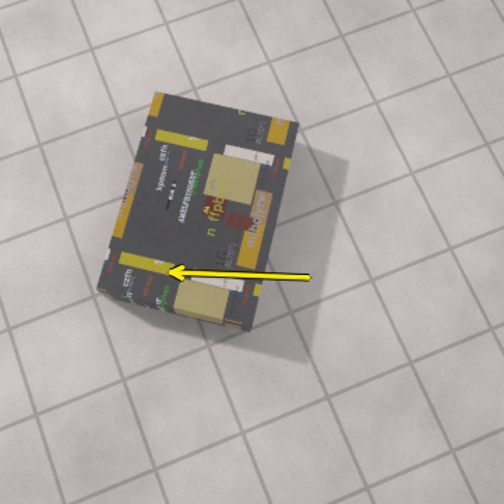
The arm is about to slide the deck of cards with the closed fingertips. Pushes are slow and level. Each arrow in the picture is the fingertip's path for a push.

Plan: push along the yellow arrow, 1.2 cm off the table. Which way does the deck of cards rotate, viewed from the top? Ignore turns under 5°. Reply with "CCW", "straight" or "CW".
CW
